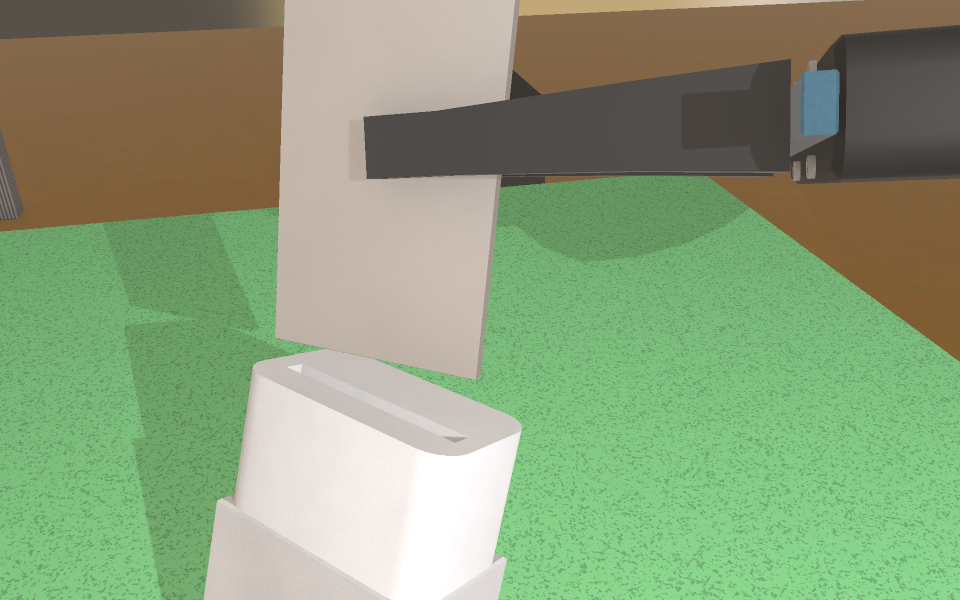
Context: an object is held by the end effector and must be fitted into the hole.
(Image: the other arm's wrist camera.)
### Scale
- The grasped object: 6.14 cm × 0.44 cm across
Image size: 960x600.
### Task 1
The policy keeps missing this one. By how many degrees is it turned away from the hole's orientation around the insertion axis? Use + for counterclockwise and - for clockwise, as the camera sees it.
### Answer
16°
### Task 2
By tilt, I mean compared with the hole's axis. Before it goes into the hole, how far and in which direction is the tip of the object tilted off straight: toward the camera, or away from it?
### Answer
4° away from the camera
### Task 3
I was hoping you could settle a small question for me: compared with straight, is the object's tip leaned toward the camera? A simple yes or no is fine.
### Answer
No
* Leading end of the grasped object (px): (375, 356)
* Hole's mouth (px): (372, 400)
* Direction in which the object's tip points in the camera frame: [-0.10, 0.95, 0.29]
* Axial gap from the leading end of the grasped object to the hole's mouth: 13 mm
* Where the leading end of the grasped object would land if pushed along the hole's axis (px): (367, 400)
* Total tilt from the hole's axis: 7°
